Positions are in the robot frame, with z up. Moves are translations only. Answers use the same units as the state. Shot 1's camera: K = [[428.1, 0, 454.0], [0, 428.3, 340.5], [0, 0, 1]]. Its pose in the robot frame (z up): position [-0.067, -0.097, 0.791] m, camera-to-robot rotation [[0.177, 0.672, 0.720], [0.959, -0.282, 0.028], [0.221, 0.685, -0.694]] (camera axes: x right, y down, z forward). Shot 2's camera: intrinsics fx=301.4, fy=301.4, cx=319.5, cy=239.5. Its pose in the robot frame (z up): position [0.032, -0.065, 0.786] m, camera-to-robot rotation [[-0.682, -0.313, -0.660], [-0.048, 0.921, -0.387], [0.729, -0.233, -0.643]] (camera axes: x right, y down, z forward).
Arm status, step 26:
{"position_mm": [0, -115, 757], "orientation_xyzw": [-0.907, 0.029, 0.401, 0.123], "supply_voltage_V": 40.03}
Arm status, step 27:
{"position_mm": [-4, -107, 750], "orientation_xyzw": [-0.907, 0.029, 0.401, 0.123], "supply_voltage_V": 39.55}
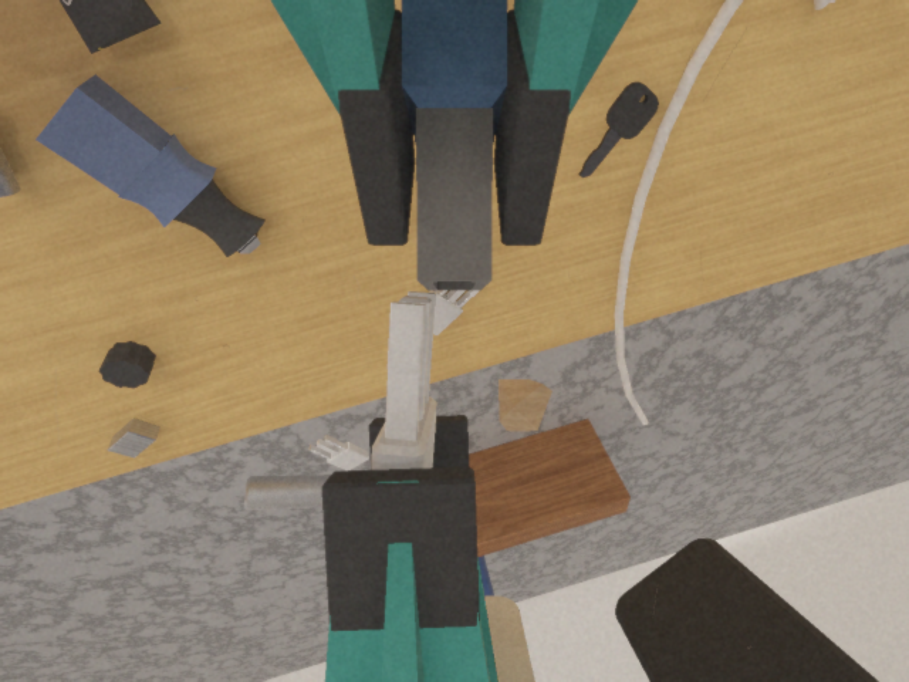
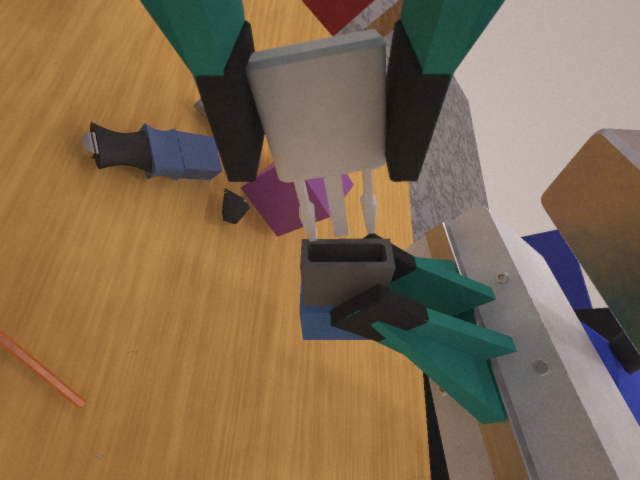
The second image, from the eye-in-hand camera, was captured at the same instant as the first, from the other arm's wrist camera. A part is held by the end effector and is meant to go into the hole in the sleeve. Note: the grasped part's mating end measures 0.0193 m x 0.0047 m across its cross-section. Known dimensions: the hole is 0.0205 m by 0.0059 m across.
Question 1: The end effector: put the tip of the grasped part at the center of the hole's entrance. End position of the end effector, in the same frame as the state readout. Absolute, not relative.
[-5, -101, 751]

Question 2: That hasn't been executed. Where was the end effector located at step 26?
[0, -115, 757]

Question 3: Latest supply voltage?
39.55 V

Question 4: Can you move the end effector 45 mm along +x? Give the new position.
[41, -107, 750]
